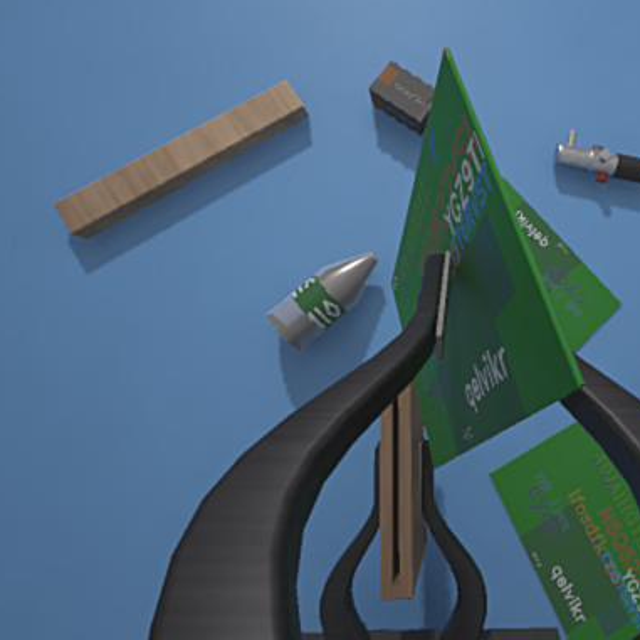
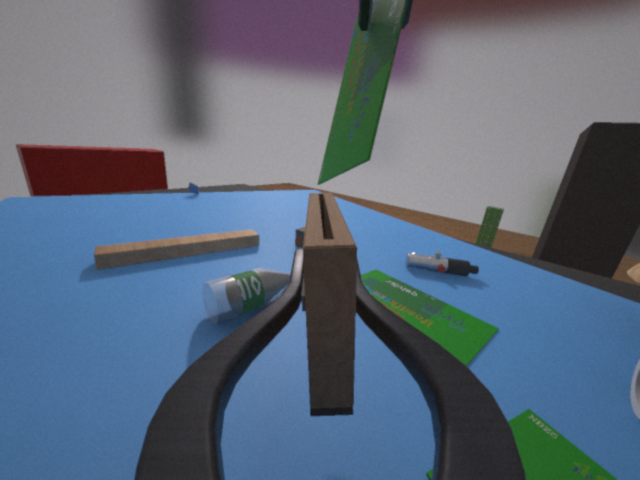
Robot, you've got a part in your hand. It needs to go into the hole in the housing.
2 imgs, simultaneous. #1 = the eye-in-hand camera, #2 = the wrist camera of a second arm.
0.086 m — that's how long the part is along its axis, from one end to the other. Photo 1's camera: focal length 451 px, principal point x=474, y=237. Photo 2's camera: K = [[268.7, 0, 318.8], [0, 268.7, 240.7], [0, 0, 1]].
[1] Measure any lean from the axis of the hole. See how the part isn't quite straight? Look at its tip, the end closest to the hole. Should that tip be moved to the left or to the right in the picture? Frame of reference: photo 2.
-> Right
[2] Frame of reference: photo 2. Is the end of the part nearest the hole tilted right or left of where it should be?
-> left
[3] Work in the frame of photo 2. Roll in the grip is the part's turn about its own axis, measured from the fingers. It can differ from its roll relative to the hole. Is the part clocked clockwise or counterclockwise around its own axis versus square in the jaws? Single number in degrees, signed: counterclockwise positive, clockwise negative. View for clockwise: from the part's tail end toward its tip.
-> +17.8
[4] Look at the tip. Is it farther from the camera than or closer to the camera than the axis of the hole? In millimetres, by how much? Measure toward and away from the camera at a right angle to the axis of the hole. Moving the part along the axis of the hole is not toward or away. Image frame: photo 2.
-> Farther, 29 mm
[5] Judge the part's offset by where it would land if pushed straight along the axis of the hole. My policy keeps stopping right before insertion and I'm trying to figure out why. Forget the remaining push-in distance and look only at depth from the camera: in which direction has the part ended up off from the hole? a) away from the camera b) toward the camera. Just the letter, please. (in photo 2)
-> a
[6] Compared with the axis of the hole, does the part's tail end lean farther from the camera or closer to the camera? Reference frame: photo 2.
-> Farther
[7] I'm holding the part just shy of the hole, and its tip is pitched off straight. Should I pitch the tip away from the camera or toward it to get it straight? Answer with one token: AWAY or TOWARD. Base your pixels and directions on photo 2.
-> AWAY
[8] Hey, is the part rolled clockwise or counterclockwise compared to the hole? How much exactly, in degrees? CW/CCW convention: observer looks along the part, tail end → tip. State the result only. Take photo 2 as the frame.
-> Counterclockwise, 12.5°
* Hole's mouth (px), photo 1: x=395, y=473
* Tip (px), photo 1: x=412, y=367
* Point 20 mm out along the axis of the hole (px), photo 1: x=382, y=494
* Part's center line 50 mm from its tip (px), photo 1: x=446, y=295
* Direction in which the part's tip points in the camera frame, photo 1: [-0.25, 0.52, 0.82]
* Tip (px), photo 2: x=336, y=175
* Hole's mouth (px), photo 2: x=323, y=208
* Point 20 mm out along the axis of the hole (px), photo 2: x=322, y=130
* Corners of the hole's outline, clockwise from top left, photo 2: x=318, y=194, x=323, y=194, x=334, y=238, x=323, y=238
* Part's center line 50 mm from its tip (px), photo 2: x=368, y=42
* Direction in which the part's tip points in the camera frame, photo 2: [-0.23, 0.97, 0.01]
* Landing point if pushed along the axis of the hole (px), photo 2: x=336, y=192
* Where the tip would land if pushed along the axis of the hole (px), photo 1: x=414, y=366
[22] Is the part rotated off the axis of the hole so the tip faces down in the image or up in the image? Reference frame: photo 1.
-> Down
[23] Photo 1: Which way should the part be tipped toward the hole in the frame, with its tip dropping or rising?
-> rising
